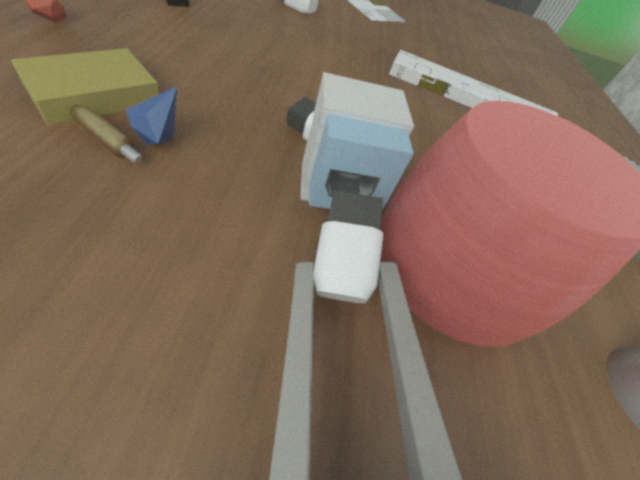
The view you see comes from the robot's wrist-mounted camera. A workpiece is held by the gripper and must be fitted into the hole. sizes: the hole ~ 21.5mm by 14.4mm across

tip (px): [357, 201]
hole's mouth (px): [350, 186]
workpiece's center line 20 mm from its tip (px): [350, 243]
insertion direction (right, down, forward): [0.00, -0.79, 0.61]
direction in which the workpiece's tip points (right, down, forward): [0.18, -0.93, 0.31]
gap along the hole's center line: 1.09 cm
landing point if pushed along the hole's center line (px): [355, 183]
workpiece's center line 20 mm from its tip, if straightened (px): [360, 236]
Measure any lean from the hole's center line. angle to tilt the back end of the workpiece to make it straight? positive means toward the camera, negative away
+18°
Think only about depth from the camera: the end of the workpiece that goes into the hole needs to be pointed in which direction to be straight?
Away from the camera
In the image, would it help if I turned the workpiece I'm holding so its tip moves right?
No
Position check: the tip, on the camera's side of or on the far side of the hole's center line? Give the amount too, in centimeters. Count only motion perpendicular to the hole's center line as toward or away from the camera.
0.14 cm to the camera's side
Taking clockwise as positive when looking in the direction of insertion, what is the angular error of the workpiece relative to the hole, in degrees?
-13°
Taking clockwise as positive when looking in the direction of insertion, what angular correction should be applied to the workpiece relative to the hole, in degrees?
13°
